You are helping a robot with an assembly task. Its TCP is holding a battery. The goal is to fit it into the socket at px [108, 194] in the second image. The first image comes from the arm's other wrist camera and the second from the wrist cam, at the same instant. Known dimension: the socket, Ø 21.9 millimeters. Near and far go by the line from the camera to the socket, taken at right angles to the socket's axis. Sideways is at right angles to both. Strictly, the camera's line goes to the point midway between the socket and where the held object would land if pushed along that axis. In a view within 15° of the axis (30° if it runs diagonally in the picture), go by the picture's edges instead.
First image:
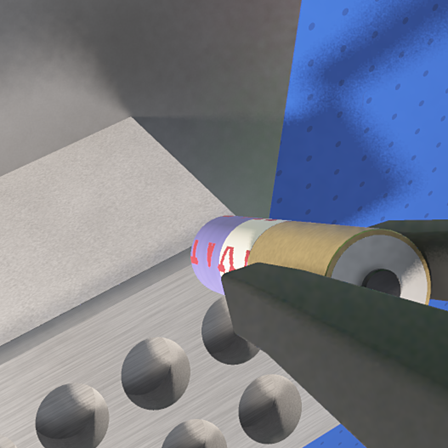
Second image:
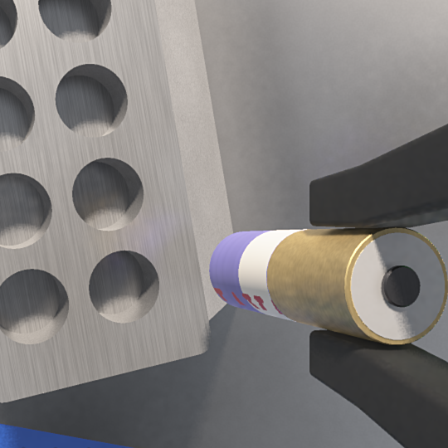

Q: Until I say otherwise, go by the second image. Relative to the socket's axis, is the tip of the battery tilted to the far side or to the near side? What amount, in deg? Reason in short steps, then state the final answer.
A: If it were straight, the battery would be seen about 24° from end-on
It's seen about 23° from end-on
Its rear end leans 24 - 23 = 1° to the near side, so its tip points to the far side
Answer: 1° to the far side

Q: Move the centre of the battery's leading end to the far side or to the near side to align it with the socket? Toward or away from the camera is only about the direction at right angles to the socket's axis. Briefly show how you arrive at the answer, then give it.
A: The second image: tip at (244, 269), socket at (108, 194)
The first image: tip at (227, 254), socket at (156, 373)
Let g be the gap along the axis, d the offset away from the second image's camera, and s the offset downward in the second image
s ≈ 18.0 mm
In the second image it looks 35.0 mm out along the axis: 0.22 g + 0.96 d - 0.2 s = 35.0
In the first image it looks -1.9 mm out along the axis: 0.37 g - 0.67 d + 0.64 s = -1.9
Solving: g = 25.8 mm, d = 34.3 mm
Answer: near side

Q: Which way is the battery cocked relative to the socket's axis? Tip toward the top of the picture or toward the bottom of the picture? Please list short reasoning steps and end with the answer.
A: Tip at (244, 269)
50 mm back along its center line: (339, 279)
If it were straight, that would be at (343, 289)
The difference has a component of 9.6 px toward the top of the picture
At about 4.89 px/mm, that's 9.6 / 4.89 = 2.0 mm
Its rear end leans asin(2.0 / 50) = 2° that way, so its tip points toward the bottom of the picture
Answer: down
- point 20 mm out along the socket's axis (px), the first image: (178, 389)
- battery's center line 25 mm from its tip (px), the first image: (267, 263)
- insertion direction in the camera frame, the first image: [-0.26, 0.01, 0.97]
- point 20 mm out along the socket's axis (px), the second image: (124, 192)
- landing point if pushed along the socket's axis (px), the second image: (210, 262)
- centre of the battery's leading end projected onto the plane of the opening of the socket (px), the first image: (192, 249)

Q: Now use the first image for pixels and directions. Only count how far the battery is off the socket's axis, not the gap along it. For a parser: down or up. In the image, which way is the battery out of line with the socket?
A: up

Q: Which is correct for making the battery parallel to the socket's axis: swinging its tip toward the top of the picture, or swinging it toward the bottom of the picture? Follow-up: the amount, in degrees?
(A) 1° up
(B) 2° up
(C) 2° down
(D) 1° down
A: C

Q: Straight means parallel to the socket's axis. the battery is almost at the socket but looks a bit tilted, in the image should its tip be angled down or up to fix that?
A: its tip should be angled down.
